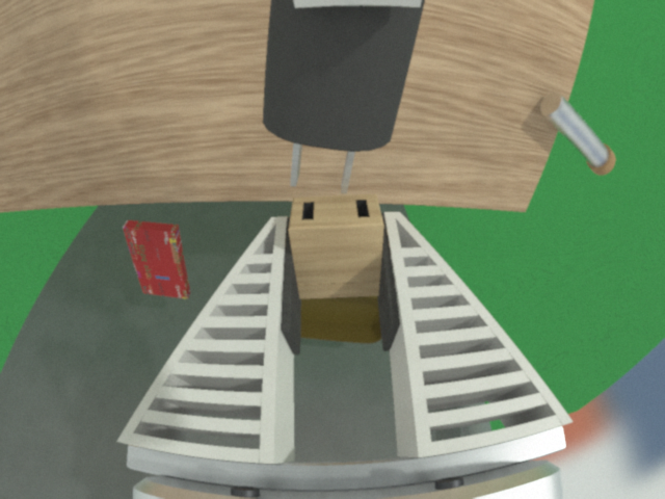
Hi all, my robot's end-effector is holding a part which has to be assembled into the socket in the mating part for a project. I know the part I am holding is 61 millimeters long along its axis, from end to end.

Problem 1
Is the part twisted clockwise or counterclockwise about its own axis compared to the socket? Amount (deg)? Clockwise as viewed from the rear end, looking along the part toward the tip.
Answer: 4.5° clockwise
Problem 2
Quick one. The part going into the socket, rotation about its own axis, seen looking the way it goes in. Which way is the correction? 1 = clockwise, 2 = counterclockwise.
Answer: 2
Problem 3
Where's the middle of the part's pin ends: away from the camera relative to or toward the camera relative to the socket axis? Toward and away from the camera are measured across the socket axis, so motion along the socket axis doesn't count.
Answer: Away
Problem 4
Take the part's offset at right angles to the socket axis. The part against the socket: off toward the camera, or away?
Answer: away
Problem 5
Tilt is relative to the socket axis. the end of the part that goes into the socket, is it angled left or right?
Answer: left
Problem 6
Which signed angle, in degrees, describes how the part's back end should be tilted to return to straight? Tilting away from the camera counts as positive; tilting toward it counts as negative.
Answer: +3.9°
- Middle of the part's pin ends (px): [319, 184]
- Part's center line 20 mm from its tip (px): [329, 111]
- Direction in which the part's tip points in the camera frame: [-0.14, 0.70, 0.69]
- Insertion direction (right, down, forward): [0.04, 0.75, 0.66]
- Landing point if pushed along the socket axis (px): [319, 189]
